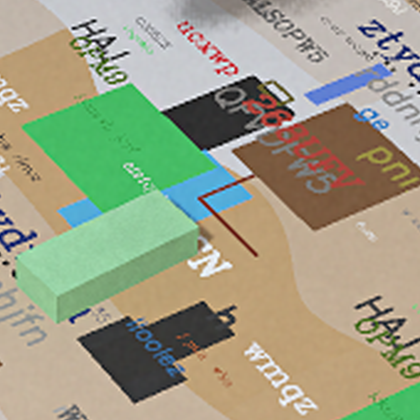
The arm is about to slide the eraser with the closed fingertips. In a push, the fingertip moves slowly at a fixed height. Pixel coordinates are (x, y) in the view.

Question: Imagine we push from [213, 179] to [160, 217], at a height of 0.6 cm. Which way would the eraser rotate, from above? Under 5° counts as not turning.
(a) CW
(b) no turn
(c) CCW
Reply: b
